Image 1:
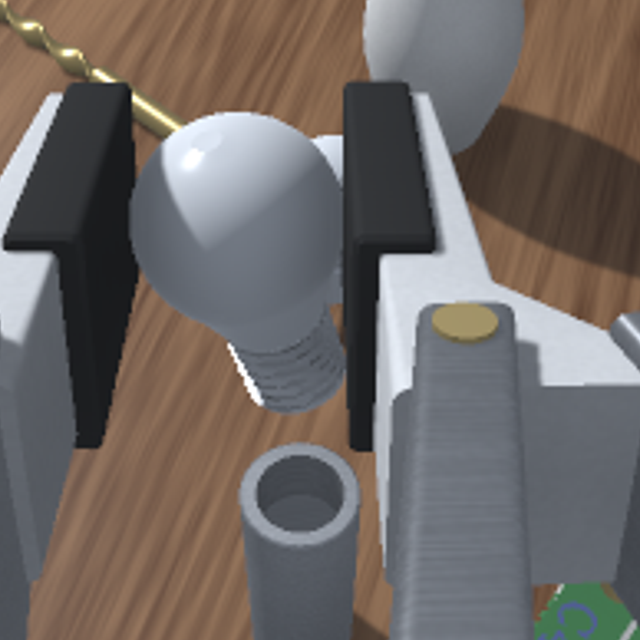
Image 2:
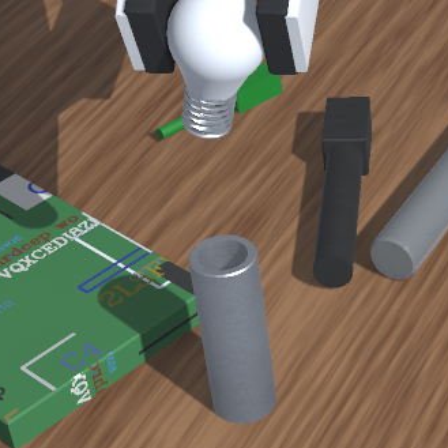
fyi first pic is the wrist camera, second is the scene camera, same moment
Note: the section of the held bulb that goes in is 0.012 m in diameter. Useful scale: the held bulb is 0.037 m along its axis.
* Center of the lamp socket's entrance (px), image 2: (222, 254)
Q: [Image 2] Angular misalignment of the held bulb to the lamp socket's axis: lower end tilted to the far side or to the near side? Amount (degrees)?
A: Far side, 9°
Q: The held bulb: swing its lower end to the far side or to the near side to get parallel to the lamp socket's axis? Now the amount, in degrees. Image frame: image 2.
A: Near side, 9°
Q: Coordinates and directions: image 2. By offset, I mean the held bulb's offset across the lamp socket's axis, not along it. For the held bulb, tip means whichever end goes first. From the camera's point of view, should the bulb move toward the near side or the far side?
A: Toward the near side.
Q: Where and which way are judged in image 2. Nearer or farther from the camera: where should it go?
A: nearer
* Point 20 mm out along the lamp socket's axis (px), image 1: (299, 419)
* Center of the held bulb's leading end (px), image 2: (206, 123)
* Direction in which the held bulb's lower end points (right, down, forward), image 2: [-0.22, 0.65, 0.73]
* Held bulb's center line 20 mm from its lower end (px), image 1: (252, 258)
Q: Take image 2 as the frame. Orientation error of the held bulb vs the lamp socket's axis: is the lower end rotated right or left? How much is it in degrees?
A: Left, 12°
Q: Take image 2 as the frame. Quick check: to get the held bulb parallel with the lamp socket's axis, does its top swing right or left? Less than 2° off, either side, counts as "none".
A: Left
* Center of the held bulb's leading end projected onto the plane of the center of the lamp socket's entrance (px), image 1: (300, 517)
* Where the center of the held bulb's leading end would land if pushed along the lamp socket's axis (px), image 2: (225, 245)
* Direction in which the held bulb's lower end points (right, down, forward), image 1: [0.24, 0.73, 0.64]
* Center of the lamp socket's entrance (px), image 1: (300, 493)
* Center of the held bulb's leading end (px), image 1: (298, 375)
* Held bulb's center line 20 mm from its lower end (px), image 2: (215, 55)
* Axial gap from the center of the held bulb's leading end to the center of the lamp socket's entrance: 35.9 mm
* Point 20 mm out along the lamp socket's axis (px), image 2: (212, 188)
